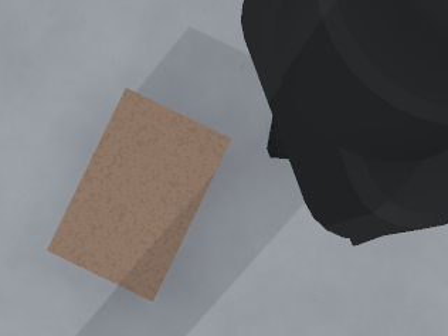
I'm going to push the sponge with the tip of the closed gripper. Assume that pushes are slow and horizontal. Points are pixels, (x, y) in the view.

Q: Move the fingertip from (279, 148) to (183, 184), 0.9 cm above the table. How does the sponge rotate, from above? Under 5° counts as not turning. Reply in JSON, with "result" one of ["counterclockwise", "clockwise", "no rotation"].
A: {"result": "counterclockwise"}
